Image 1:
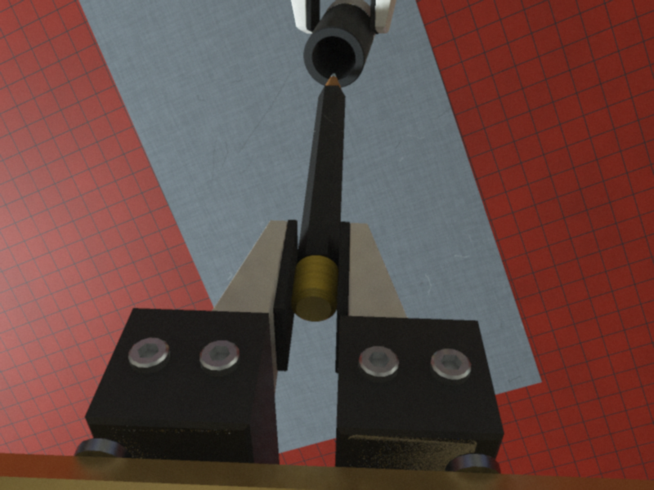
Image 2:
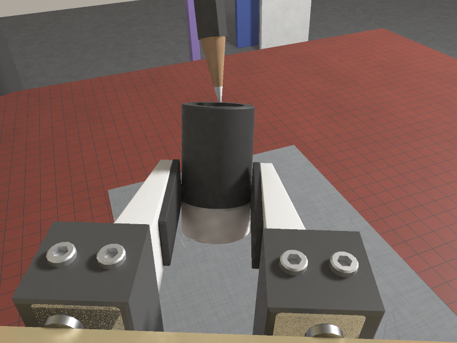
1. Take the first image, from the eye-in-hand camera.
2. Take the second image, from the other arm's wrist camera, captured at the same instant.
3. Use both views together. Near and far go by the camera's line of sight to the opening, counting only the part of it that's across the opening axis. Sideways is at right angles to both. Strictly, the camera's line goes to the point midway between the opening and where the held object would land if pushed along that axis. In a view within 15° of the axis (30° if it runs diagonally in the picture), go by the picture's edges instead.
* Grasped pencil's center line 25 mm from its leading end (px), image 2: (209, 6)
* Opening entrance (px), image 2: (218, 104)

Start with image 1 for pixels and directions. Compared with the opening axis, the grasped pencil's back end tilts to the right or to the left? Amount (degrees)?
Right, 7 deg
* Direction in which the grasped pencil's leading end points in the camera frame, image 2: [0.10, 0.97, 0.22]
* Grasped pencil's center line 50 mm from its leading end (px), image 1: (327, 150)

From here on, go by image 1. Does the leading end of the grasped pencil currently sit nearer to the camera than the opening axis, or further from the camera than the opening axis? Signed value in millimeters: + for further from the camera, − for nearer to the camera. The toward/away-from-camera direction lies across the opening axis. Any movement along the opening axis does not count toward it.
4.5

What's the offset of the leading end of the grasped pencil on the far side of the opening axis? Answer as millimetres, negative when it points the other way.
4.5
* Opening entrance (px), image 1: (333, 58)
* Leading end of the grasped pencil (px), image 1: (333, 74)
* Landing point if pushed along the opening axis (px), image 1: (333, 74)
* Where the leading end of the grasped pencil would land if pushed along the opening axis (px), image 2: (219, 103)

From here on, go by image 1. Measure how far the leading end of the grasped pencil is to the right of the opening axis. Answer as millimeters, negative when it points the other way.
2.2
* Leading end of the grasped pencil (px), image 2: (219, 102)
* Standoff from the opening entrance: 0.2 mm
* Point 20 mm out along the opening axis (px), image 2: (220, 24)
